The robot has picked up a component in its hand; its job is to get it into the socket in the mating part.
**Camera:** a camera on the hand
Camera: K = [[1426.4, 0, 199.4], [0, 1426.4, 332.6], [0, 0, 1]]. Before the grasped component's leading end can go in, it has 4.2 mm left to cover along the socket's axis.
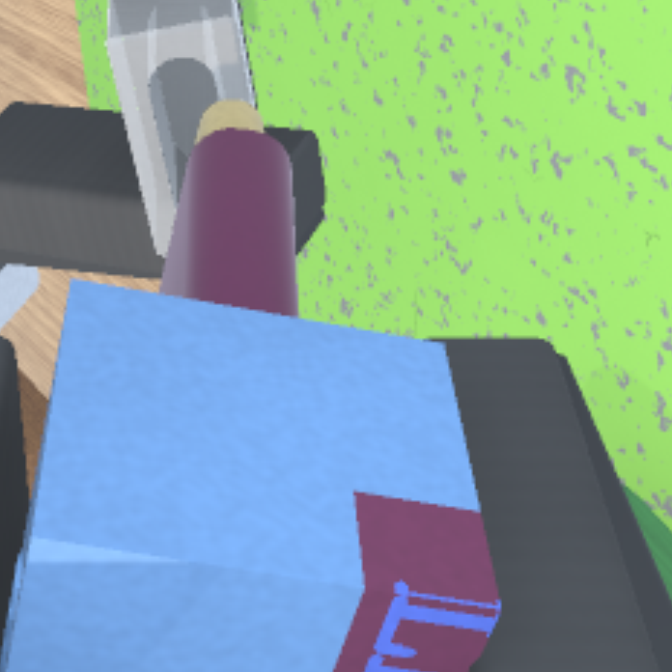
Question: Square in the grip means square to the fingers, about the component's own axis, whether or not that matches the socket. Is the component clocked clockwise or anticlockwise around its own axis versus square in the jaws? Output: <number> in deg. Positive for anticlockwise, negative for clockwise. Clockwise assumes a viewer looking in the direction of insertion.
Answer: -11

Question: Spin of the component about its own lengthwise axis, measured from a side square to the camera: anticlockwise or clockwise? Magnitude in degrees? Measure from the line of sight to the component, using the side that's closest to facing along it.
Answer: Clockwise, 12°

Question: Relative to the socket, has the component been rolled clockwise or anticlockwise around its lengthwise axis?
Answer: Clockwise

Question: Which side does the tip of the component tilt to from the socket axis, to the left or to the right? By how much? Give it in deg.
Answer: Right, 2°

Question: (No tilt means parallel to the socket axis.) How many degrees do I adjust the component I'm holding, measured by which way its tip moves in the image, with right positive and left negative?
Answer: -2°

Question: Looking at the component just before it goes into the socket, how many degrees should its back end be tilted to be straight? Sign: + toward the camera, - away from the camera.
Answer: -2°

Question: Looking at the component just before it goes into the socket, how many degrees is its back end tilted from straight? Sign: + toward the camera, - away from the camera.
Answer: +2°

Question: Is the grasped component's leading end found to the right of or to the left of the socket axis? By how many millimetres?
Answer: Right, 2 mm

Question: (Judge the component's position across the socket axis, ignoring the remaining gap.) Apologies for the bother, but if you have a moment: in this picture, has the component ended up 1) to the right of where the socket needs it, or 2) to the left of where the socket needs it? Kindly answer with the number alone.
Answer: 1

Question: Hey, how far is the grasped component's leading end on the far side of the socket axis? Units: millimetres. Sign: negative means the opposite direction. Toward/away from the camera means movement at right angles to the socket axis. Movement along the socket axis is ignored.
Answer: 1

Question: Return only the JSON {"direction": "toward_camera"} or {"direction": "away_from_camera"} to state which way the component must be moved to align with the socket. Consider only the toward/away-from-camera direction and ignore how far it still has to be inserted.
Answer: {"direction": "toward_camera"}

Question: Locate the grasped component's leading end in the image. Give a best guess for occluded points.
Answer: (217, 182)

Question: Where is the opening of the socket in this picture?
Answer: (194, 145)

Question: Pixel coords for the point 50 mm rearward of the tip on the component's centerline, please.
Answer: (215, 663)

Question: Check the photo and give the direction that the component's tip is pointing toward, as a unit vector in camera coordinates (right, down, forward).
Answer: [0.01, -0.58, 0.81]

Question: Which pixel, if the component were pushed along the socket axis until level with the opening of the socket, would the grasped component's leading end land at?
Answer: (215, 156)
